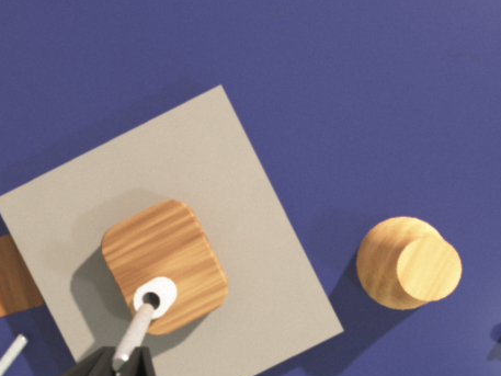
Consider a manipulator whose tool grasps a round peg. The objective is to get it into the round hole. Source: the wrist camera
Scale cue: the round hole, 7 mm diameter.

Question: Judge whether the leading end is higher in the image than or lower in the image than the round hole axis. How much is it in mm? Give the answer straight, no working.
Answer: lower, 1.1 mm
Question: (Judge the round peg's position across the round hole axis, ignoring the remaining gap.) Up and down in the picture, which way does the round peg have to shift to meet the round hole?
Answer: Up
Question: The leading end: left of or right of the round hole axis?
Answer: right
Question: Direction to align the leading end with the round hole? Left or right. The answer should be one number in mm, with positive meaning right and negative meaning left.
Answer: -0.7
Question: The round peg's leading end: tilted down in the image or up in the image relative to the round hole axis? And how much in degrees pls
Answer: up, 11°
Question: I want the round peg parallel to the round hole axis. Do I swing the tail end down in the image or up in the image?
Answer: up
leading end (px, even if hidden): (146, 310)
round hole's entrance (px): (150, 301)
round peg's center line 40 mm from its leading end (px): (121, 362)
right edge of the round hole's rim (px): (160, 301)
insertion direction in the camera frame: [0.01, -0.03, 1.00]
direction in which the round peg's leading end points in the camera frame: [0.02, -0.21, 0.98]
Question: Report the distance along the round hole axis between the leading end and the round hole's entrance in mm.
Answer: Can't tell exactly from nearly end-on: roughly 0 to 18 mm. A look from the side would settle it.
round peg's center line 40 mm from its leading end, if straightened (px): (121, 332)
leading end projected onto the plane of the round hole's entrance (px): (152, 304)
